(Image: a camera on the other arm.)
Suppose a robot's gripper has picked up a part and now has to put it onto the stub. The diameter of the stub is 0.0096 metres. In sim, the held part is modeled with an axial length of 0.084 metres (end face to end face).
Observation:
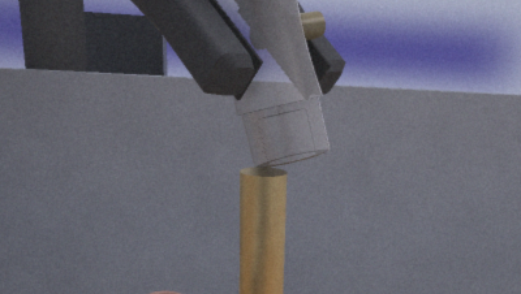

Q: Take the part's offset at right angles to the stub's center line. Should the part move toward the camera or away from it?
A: toward

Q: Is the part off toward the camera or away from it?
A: away

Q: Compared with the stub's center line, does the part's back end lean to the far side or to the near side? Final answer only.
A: Far side

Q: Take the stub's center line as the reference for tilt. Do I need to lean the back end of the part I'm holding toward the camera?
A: Yes.

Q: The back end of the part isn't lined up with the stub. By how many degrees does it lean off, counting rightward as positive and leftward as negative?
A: -16°

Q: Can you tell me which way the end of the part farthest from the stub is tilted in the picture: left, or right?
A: Left
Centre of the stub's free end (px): (263, 171)
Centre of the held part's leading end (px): (292, 158)
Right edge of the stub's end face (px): (287, 172)
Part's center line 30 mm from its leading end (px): (256, 8)
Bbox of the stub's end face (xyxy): [240, 166, 287, 176]
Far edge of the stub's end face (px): (264, 167)
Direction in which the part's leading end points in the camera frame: [0.22, 0.94, 0.26]
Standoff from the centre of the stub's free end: 2.3 mm
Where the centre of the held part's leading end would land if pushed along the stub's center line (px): (292, 169)
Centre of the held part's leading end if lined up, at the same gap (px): (263, 160)
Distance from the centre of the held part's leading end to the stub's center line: 6.7 mm
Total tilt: 16°
